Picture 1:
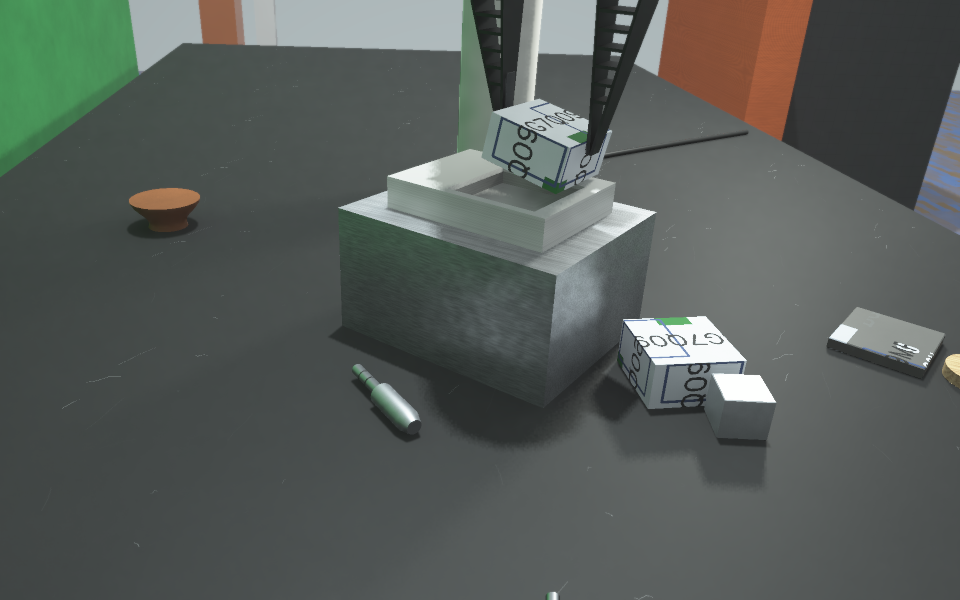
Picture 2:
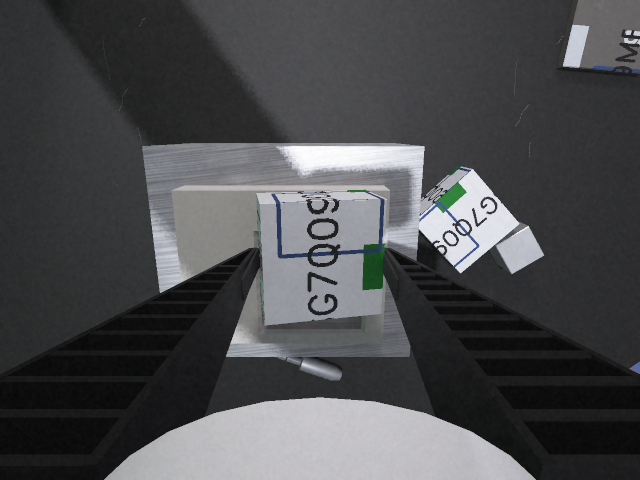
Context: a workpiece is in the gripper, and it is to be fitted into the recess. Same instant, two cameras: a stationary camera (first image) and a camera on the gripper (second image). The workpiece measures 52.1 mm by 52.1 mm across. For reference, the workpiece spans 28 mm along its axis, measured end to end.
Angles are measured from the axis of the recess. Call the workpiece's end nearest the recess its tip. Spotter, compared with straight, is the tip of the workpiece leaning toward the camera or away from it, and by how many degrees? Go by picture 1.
Away from the camera, 6°
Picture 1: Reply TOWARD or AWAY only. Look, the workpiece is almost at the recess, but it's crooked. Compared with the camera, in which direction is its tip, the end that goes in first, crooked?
AWAY
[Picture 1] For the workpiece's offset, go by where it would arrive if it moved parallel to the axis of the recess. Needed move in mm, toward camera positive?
20.4 mm
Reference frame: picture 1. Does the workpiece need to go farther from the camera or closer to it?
Closer to the camera, by 20.4 mm.
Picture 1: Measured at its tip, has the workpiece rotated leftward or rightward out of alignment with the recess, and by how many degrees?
Leftward, 10°
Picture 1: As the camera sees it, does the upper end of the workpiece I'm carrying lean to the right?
Yes
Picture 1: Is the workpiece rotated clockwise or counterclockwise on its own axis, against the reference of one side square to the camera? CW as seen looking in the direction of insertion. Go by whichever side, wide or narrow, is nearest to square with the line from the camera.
Clockwise
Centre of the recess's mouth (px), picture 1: (517, 187)
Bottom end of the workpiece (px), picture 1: (540, 166)
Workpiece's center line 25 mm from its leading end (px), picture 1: (552, 126)
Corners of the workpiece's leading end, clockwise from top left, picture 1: (481, 157), (527, 141), (598, 174), (555, 194)
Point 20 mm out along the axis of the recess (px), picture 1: (519, 153)
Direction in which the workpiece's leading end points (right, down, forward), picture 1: [-0.22, 0.82, 0.53]
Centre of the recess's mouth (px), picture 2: (311, 284)
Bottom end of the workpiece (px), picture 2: (312, 244)
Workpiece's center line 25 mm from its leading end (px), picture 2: (323, 260)
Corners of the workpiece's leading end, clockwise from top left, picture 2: (256, 192), (365, 189), (362, 289), (260, 298)
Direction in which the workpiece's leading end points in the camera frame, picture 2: [-0.21, -0.26, 0.94]
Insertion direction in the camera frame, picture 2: [0.00, -0.27, 0.96]
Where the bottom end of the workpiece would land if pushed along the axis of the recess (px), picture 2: (312, 240)
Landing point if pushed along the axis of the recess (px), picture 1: (539, 178)
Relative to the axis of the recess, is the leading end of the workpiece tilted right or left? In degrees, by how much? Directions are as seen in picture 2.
Left, 12°
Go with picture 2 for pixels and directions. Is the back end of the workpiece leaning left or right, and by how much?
Right, 12°
